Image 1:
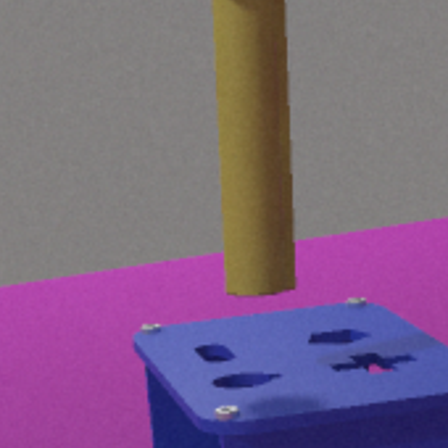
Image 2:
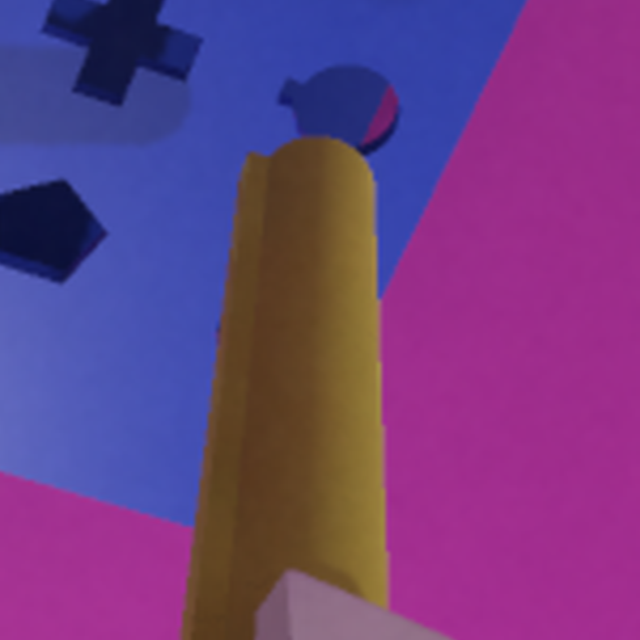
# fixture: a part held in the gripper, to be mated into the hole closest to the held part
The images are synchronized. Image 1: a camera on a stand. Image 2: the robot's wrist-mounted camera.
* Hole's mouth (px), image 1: [242, 380]
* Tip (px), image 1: [255, 292]
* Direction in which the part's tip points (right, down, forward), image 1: [0.04, 0.98, 0.21]
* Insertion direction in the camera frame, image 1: [0.08, 0.96, 0.26]
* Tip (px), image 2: [316, 184]
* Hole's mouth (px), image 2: [346, 112]
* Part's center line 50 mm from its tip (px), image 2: [304, 526]
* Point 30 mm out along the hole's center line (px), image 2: [364, 249]
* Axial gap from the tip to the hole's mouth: 19.1 mm
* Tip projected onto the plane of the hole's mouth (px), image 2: [309, 103]
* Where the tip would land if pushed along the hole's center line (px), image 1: [263, 377]
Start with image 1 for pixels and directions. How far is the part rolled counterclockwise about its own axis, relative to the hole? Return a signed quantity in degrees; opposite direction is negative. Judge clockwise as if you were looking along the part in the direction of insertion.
2
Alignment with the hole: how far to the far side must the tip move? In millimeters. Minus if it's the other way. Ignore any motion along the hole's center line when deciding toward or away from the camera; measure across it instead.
-1.4
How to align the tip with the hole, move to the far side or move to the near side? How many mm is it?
Near side, 1.4 mm
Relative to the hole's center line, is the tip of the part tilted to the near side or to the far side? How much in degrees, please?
Near side, 3°
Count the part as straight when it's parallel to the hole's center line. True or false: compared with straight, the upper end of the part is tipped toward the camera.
False
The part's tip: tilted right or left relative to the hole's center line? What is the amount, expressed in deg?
Left, 2°
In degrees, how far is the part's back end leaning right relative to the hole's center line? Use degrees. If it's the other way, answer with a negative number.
2
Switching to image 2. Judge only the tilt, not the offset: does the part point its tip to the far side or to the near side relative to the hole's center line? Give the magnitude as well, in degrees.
Near side, 1°
